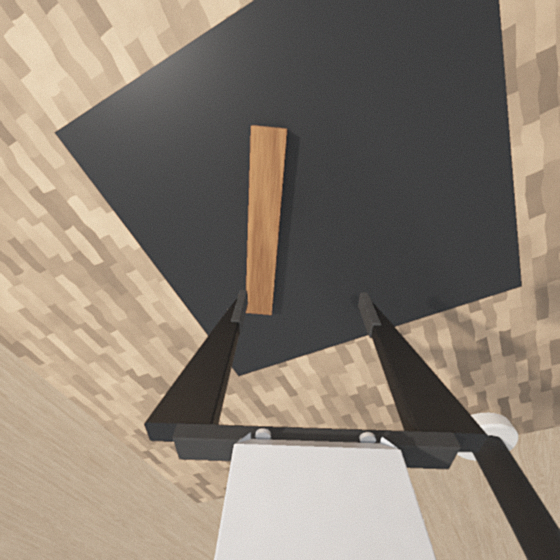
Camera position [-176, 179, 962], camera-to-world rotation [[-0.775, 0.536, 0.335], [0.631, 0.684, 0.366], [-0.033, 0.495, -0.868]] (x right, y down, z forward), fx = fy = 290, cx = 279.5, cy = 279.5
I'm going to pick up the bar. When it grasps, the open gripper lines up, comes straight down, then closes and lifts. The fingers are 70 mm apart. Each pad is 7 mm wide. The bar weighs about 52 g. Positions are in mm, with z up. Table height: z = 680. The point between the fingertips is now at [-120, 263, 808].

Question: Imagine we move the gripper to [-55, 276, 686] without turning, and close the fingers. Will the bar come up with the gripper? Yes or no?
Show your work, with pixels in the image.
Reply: Open fingertips: [226, 274] and [290, 275]
Their height above the table: 6 mm
Way in: clear.
The fingers overlap it by 10 mm from their tips.
Width at the pads: 29 mm
Once gripped, the pads press on it about 5° from head-on.
Weight: about 52 g
Center of mass: [263, 233], 50 mm horizontally from the middle of where it's gripped
The pads can hold that.
Answer: Yes
